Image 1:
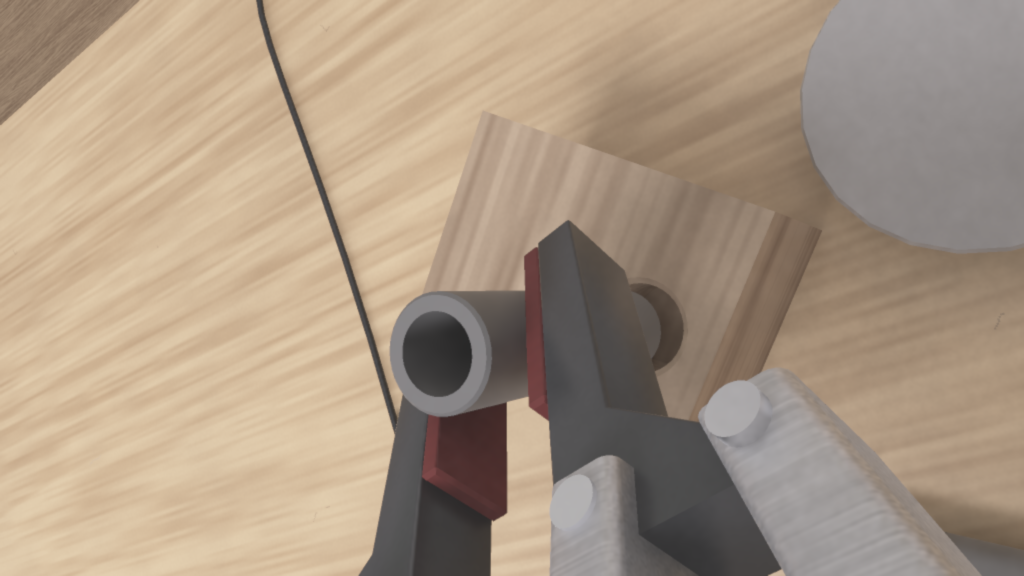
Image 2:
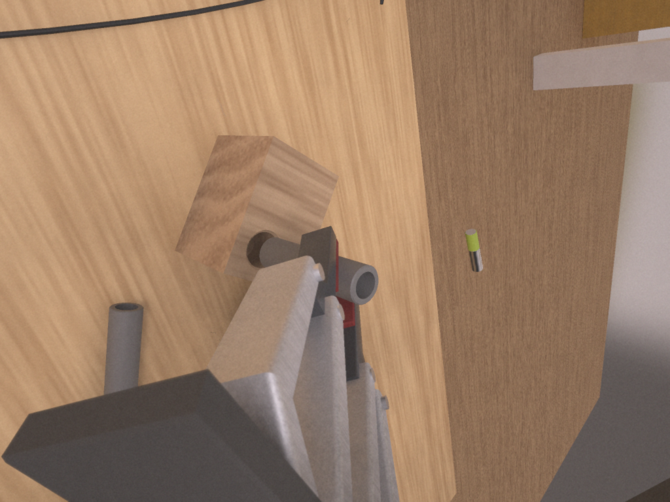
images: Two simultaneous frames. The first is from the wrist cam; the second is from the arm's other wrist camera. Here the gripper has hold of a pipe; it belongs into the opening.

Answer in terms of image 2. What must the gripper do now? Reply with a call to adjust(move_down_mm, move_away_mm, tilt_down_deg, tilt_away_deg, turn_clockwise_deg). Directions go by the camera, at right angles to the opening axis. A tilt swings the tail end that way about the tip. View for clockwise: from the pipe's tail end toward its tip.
adjust(0.1, 0.2, 0, 0, 0)
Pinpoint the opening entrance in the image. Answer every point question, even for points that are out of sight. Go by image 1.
[637, 328]
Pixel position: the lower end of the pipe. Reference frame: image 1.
[621, 330]
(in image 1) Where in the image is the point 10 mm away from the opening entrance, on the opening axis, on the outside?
[615, 331]
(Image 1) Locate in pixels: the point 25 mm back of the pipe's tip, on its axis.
[553, 339]
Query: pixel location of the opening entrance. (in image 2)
[264, 250]
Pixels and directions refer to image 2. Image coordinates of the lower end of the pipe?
[273, 253]
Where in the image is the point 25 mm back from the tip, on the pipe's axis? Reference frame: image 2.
[311, 266]
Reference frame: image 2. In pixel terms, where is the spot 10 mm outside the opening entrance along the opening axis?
[277, 255]
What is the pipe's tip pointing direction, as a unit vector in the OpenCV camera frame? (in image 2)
[-0.68, -0.20, 0.70]
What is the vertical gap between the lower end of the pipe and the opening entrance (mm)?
7 mm
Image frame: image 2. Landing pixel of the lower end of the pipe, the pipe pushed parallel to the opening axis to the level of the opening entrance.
[263, 250]
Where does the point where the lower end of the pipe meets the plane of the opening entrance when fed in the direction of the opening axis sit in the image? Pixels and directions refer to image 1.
[636, 329]
